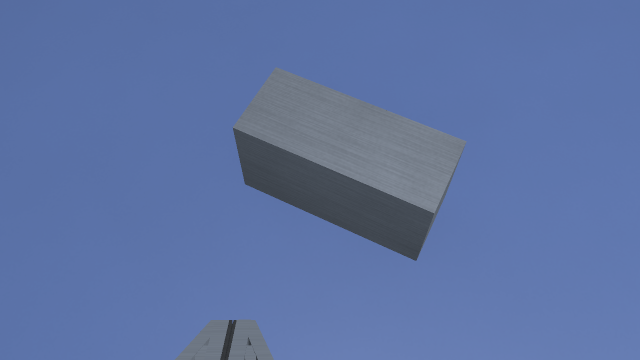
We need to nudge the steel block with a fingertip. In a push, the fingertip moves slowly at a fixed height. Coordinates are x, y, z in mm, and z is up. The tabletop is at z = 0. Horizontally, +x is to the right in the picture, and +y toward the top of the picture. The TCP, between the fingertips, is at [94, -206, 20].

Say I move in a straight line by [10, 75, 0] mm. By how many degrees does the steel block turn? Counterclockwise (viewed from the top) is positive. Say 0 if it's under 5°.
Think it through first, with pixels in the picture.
The push goes from [234, 345] to [290, 76].
In the picture, it goes mostly up.
The center of mass is at [346, 164]. Projected to the push's height, it's at [347, 151].
The push's line passes left of the center of mass.
Pushing up, left of the center of mass, turns it clockwise.
Answer: -47

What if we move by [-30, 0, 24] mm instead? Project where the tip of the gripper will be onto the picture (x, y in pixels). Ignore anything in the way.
[50, 308]
